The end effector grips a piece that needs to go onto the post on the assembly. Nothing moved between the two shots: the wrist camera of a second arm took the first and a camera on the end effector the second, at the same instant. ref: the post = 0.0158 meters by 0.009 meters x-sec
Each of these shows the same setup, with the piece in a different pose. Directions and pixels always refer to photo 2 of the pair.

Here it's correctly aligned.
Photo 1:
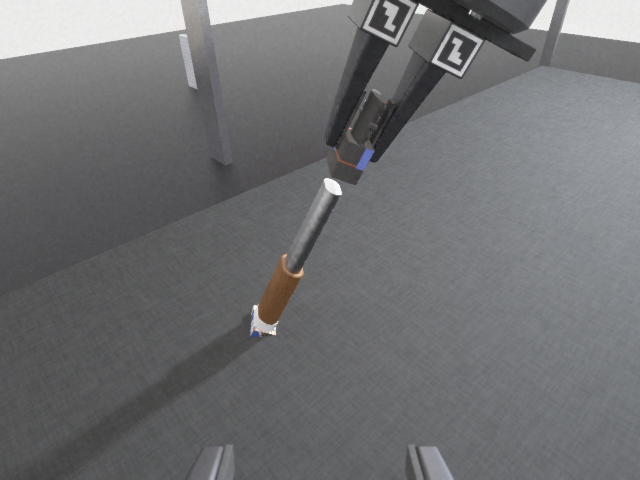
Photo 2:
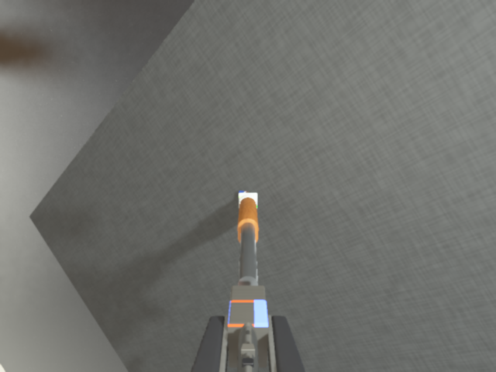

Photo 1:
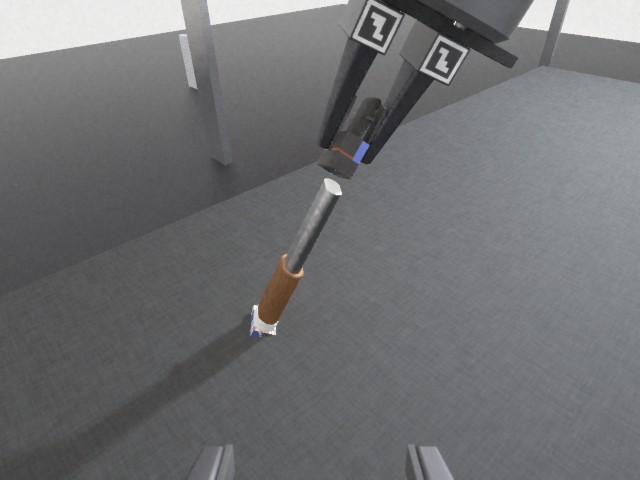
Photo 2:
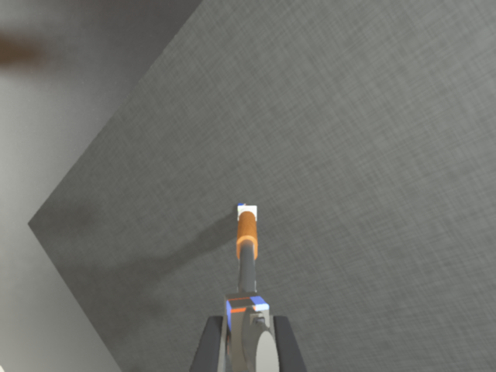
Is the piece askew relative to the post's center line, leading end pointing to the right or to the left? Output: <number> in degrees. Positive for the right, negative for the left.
-11
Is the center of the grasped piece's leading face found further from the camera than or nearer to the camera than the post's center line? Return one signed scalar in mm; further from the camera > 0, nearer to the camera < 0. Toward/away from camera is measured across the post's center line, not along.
-4.6
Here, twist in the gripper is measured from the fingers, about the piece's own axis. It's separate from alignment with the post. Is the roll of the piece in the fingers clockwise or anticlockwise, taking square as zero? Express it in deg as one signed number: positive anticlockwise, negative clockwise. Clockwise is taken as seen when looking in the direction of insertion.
+3
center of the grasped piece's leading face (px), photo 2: [241, 318]

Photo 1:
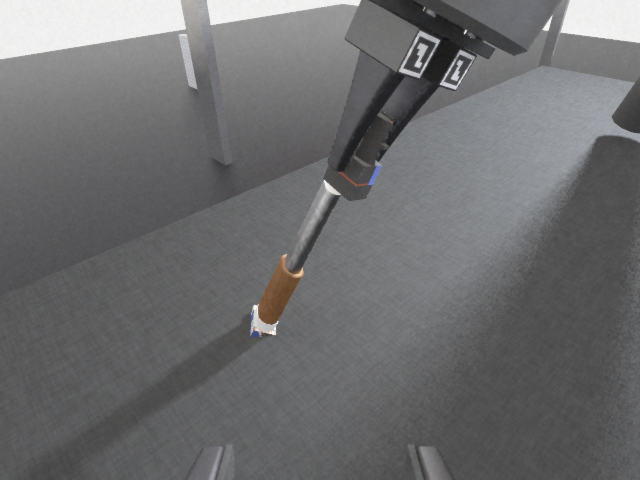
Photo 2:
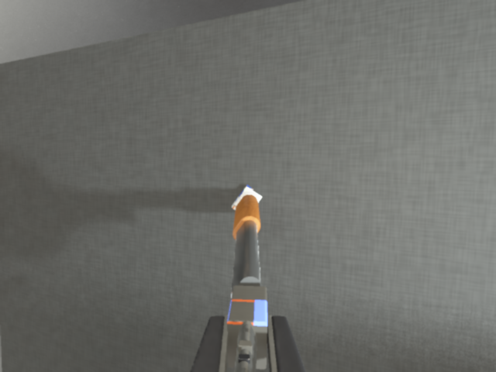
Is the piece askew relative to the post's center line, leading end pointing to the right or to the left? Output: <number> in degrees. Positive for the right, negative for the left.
+3
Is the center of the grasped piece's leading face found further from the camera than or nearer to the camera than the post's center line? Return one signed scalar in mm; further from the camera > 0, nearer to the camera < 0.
+5.8
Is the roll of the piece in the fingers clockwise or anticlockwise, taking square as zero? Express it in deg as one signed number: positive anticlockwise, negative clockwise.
0
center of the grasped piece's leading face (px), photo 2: [249, 306]

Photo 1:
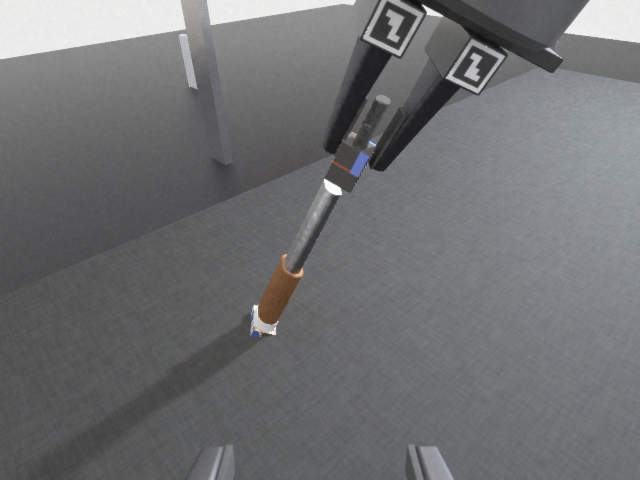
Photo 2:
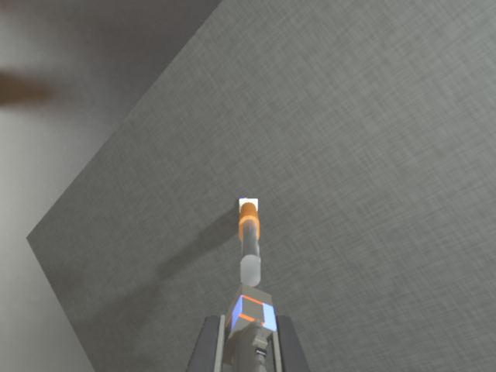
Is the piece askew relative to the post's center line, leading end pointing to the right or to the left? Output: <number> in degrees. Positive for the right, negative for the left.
0
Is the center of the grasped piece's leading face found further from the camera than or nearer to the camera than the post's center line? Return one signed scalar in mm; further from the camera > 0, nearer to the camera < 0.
+11.8
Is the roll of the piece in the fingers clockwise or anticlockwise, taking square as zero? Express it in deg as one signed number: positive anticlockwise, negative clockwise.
-24
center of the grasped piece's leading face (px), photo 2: [246, 309]
